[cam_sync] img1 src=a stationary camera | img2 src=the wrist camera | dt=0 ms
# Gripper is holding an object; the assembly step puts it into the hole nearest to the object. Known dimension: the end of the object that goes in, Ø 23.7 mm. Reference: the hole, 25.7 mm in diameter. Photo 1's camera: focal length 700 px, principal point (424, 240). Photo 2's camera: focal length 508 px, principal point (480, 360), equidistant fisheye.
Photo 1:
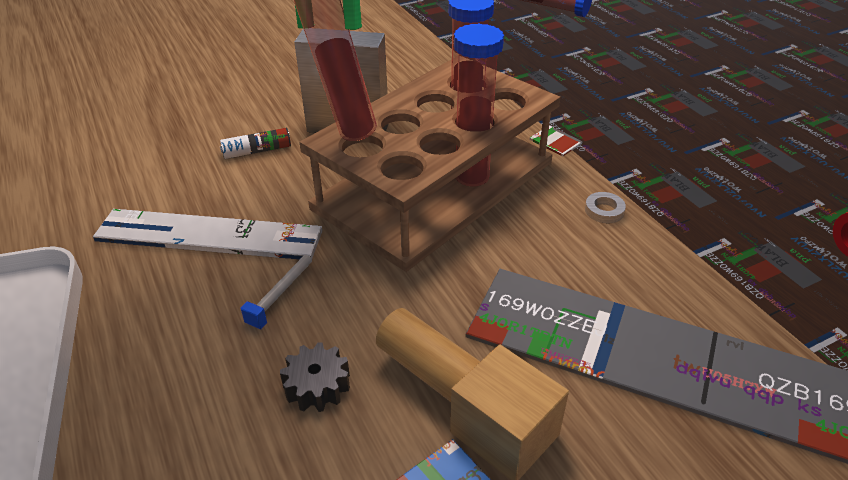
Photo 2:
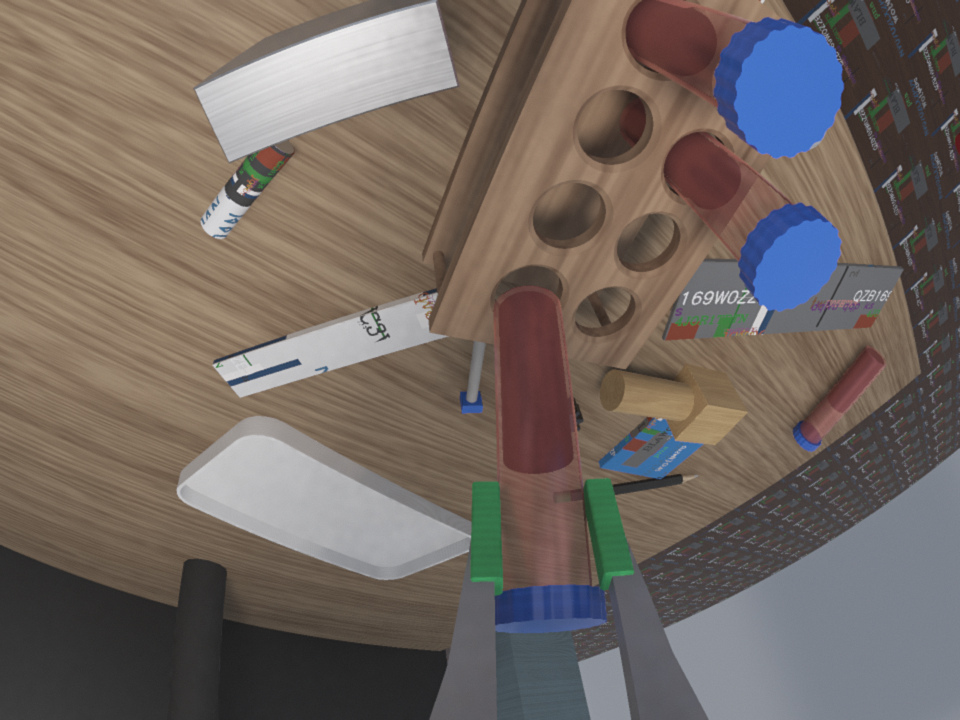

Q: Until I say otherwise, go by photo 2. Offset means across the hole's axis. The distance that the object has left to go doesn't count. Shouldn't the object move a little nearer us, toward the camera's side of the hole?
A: No

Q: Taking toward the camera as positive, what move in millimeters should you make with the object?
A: -3.0 mm

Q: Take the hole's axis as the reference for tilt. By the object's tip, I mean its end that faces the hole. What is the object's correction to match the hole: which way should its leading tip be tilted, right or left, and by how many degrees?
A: Left, 10 degrees

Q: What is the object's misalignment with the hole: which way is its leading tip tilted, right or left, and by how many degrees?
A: Right, 10 degrees

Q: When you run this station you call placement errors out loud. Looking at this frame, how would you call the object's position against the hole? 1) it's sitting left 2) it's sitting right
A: 1

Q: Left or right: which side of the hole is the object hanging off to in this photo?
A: left

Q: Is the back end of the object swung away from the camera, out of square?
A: Yes

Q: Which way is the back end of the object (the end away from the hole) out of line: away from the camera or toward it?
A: Away from the camera

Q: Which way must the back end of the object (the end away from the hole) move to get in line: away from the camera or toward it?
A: Toward it
